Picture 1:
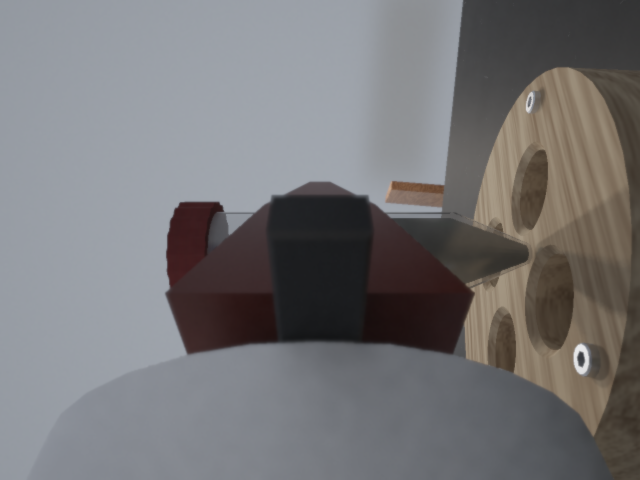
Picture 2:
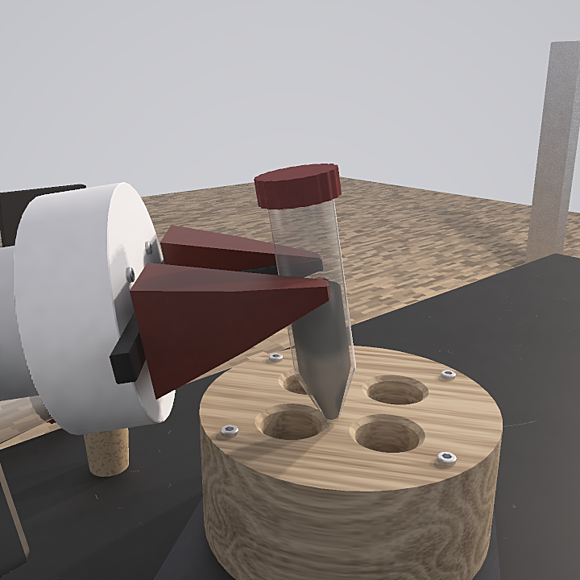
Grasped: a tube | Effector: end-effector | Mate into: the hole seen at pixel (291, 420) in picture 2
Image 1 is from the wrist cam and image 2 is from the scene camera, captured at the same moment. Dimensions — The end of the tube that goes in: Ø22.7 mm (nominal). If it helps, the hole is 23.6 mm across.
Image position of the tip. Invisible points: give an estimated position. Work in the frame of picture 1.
(527, 253)

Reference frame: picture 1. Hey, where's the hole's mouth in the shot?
(546, 300)

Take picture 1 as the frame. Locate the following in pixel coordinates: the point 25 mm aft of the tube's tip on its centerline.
(435, 253)

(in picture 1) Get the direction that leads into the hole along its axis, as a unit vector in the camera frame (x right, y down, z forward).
[0.99, 0.10, -0.12]

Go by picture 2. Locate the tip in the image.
(332, 418)

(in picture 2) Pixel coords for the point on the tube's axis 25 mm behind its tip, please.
(323, 358)

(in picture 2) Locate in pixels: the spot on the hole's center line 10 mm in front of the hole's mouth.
(291, 397)

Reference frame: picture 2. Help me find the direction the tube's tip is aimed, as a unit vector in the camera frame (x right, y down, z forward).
[0.15, 0.94, 0.31]

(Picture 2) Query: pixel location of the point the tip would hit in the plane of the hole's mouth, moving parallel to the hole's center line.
(332, 422)

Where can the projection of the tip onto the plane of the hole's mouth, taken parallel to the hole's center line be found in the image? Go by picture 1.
(533, 254)

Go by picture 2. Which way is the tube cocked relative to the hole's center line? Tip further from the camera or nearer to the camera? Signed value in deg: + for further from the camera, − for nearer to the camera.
1

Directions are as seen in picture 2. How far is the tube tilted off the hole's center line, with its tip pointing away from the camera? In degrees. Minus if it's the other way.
1

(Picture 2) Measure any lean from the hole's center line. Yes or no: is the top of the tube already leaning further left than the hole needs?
yes

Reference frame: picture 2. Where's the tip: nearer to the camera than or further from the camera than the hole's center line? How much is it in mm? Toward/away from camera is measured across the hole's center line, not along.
0.2 mm nearer

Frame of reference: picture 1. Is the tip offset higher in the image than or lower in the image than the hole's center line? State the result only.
Higher
